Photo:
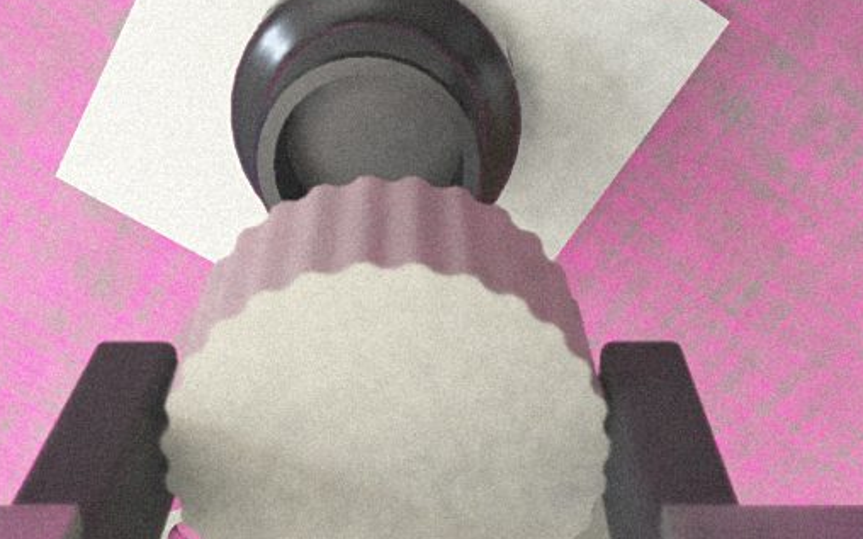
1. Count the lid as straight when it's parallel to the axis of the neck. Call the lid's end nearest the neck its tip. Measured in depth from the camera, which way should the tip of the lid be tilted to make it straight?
Away from the camera
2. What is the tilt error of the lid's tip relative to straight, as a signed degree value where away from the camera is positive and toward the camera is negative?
-2°
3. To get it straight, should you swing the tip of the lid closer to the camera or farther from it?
farther
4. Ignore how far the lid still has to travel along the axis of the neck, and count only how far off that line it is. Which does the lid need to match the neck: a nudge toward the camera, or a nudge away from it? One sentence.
It needs a nudge away from the camera.
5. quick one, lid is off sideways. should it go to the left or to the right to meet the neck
to the left
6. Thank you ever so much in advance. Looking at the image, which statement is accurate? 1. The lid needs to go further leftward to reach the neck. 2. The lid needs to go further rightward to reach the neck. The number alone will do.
1
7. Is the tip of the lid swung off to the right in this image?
No.
